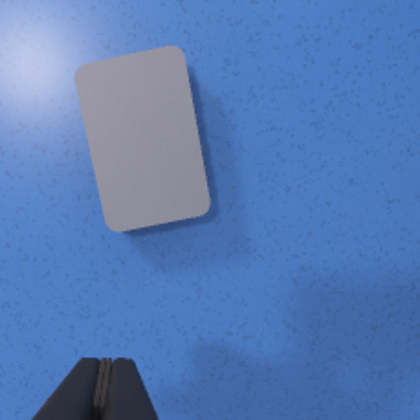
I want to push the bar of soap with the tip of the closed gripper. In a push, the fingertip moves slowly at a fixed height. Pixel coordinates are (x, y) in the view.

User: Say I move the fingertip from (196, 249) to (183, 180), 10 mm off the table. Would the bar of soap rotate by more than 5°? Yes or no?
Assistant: Yes
